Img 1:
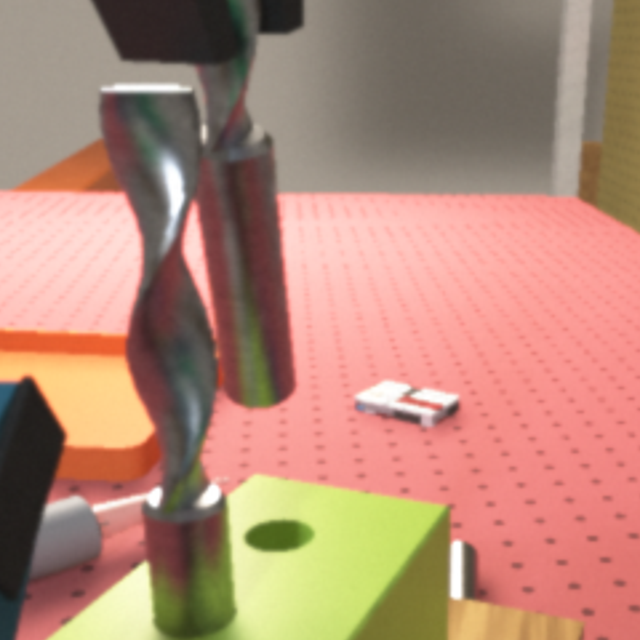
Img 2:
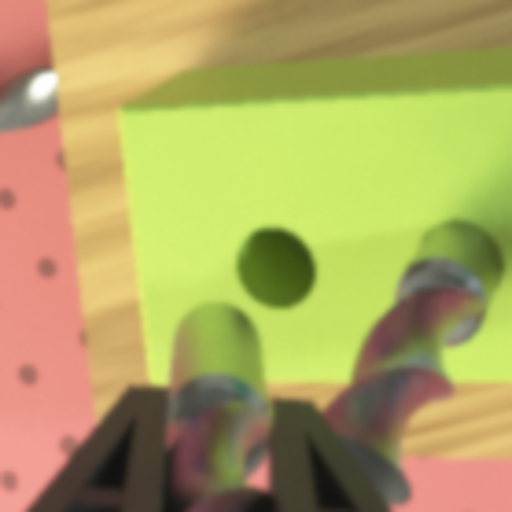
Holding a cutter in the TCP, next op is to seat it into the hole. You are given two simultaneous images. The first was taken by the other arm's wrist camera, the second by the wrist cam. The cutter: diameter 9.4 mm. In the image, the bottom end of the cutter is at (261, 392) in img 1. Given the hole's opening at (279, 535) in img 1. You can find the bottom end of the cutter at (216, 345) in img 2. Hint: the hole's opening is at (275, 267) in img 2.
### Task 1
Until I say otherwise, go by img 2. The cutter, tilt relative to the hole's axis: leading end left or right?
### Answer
left

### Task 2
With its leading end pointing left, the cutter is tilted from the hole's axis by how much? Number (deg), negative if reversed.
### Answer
16

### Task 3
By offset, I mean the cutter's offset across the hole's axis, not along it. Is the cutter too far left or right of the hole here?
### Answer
left

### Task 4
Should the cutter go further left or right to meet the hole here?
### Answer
right

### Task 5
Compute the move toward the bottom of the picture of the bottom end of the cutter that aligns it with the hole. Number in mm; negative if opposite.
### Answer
-2.8

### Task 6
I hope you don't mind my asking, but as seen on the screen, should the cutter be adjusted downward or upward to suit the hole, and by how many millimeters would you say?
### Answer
Upward, 2.8 mm

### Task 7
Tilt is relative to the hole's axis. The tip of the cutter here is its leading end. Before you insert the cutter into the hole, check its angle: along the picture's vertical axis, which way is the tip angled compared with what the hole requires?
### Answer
Down

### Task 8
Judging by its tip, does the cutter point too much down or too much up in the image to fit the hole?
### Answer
down
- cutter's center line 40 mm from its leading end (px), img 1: (223, 92)
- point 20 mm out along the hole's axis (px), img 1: (272, 399)
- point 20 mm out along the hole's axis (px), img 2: (230, 320)
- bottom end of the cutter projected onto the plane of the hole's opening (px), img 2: (263, 290)
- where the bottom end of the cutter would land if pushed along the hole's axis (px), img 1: (268, 526)
